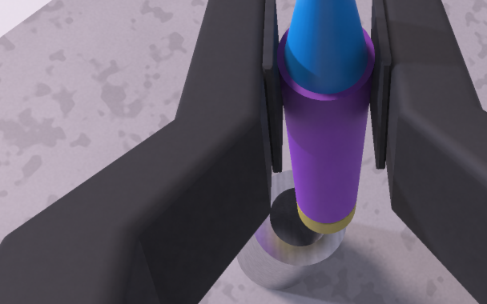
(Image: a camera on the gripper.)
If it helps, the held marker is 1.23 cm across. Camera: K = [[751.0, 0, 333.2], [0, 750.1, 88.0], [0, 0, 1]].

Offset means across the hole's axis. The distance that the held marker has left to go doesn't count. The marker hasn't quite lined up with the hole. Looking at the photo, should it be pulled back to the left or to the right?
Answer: It should be pulled back to the left.
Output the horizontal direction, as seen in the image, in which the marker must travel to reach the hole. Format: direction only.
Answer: left
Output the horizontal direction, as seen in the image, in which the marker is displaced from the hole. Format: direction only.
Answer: right
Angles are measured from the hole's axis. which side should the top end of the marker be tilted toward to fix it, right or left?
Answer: right
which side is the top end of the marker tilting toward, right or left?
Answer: left
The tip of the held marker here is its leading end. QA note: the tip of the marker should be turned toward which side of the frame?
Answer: Left
